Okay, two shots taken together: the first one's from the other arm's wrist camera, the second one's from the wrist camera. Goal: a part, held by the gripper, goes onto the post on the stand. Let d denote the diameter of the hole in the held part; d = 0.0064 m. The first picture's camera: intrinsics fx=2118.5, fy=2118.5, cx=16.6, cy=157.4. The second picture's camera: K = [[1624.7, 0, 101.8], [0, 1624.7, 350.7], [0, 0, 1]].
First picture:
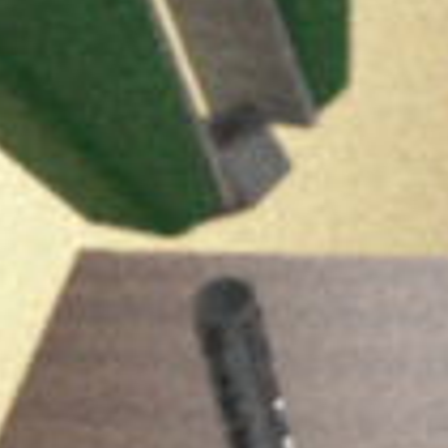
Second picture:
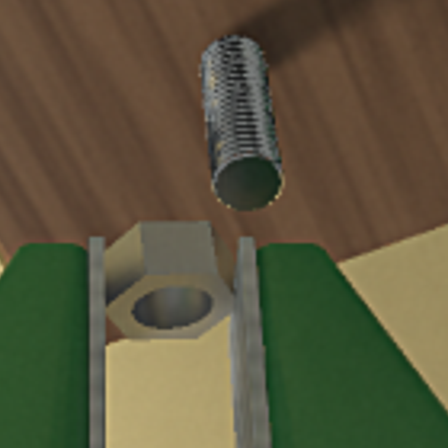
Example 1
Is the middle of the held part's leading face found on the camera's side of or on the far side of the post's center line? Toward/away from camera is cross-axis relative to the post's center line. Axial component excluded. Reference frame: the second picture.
far side
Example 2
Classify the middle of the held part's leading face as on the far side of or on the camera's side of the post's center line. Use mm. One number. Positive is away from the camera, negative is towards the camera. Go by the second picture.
1.5
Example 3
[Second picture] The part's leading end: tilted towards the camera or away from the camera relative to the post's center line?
towards
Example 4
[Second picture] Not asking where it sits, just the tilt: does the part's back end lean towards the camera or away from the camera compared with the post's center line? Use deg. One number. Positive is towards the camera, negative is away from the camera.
-19.6
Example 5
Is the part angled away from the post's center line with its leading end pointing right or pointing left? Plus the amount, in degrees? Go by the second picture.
3.1 degrees left
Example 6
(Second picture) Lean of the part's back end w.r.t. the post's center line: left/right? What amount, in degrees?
3.1 degrees right
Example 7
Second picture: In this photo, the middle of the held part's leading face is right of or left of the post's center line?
left
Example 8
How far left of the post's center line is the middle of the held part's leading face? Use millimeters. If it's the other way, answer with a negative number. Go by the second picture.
7.2
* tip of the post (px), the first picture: x=223, y=299
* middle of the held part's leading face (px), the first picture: x=239, y=186
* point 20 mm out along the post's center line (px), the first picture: x=178, y=109
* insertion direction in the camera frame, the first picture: [0.23, 0.79, 0.57]
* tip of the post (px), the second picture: x=248, y=184
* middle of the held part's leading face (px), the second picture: x=164, y=253
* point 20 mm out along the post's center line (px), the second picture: x=268, y=342
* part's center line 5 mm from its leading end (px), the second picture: x=172, y=306
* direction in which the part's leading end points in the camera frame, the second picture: [-0.10, -0.86, 0.50]
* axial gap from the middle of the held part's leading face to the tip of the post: 6.3 mm
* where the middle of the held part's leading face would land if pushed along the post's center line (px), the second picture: x=162, y=207
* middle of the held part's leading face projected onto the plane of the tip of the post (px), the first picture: x=252, y=243
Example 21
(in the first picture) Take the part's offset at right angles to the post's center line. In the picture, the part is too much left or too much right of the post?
Too much right
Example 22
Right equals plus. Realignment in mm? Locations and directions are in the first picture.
-3.4 mm
